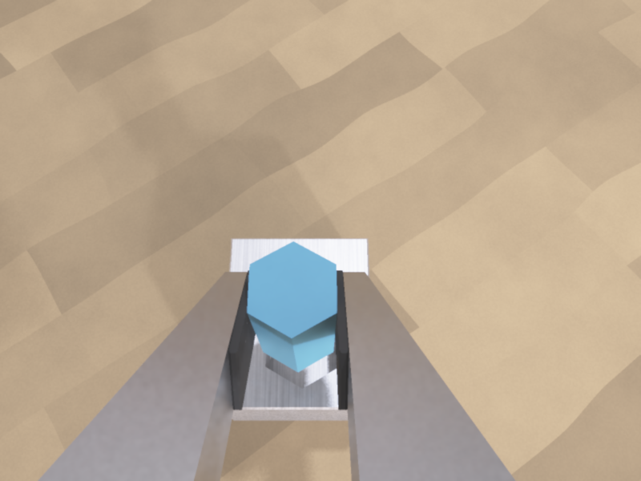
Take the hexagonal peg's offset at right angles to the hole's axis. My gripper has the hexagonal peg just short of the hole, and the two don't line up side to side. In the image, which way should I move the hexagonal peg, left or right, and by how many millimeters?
Right, 1 mm
